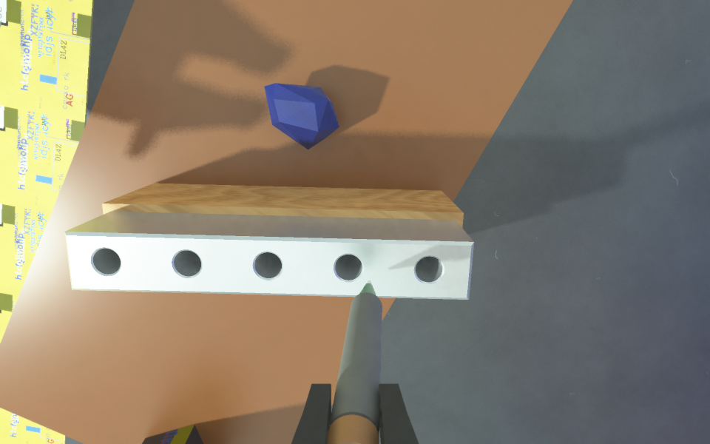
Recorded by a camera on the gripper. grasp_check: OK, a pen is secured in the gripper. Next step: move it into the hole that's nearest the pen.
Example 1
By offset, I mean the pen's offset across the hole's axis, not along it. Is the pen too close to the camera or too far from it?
Too far

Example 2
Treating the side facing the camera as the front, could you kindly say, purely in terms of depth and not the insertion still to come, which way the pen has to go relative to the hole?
Toward the front

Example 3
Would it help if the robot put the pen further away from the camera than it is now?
No

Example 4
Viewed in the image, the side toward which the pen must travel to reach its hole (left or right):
Left

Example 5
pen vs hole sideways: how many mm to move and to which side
8 mm, left

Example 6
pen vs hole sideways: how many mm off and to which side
8 mm, right

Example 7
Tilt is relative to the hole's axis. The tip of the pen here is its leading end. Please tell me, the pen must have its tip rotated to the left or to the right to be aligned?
To the left.

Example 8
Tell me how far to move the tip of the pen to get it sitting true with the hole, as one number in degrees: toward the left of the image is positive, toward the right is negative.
4°
